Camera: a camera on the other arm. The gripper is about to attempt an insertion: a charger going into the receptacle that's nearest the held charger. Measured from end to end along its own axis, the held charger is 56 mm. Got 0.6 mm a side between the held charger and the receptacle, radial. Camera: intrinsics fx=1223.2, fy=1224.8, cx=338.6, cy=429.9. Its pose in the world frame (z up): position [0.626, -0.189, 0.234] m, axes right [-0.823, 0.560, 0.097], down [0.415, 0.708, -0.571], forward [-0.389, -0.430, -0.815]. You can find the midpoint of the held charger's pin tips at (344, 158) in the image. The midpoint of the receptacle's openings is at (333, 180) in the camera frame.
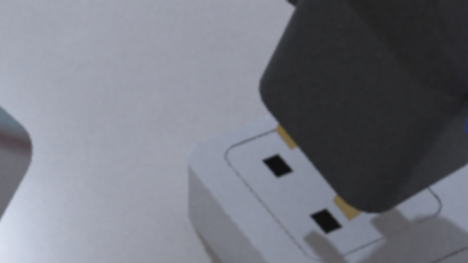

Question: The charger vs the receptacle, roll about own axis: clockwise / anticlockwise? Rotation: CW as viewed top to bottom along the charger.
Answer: anticlockwise
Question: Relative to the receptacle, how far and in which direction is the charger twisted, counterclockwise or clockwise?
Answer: It's twisted 10° counterclockwise.
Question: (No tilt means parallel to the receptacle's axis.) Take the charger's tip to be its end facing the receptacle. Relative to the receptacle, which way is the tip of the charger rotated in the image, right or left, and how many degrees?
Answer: Left, 17 degrees
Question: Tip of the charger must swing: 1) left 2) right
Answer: 2
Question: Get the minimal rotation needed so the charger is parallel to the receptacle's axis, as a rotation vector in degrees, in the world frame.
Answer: [16, 9, 0]
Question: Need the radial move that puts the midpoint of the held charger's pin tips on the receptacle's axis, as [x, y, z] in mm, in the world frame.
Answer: [-1.7, -5.3, 0.0]
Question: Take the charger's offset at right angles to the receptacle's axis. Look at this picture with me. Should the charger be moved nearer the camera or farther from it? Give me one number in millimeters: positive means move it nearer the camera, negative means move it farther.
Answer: -5 mm
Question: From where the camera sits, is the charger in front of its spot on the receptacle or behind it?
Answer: in front
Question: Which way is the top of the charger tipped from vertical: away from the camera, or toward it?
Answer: toward
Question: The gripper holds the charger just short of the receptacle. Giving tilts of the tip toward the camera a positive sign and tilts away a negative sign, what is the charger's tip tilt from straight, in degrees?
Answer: -7°
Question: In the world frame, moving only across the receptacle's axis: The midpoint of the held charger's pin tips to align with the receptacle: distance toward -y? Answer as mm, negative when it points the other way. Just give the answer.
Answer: 5
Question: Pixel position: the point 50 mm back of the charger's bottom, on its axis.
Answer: (434, 16)
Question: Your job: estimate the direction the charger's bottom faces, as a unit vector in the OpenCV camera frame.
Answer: [-0.37, 0.40, 0.84]
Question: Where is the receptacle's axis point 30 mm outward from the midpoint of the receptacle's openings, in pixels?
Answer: (345, 84)
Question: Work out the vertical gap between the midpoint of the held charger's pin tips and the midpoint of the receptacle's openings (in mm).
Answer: 12 mm
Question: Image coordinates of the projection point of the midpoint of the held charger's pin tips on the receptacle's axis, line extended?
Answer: (337, 143)
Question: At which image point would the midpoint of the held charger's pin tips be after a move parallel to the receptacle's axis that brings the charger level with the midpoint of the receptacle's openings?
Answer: (339, 195)
